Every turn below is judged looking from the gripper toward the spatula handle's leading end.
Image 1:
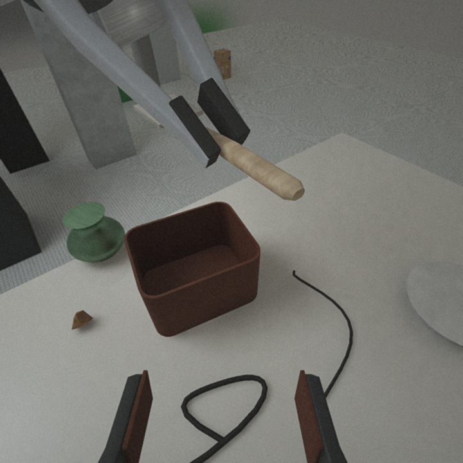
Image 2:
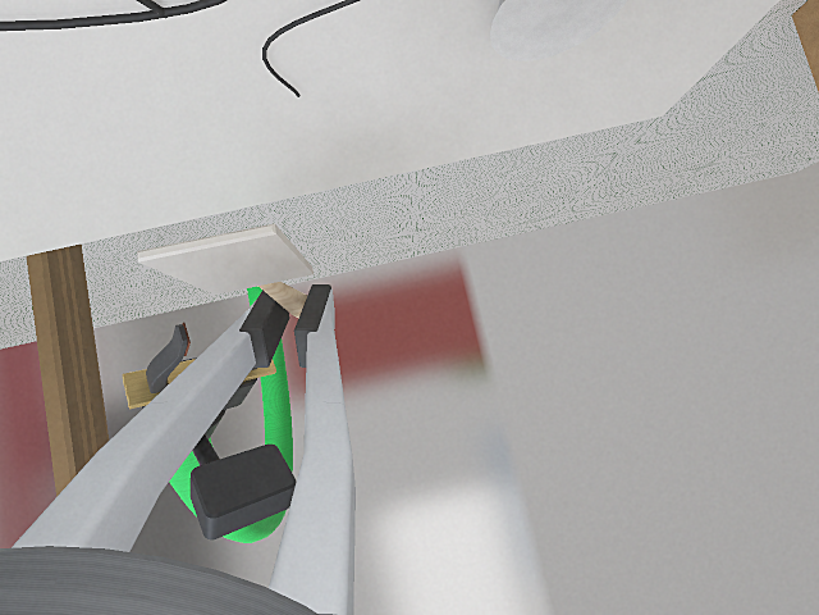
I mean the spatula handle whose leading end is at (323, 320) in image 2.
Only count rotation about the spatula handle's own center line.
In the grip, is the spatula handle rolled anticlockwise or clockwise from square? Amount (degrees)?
12° anticlockwise
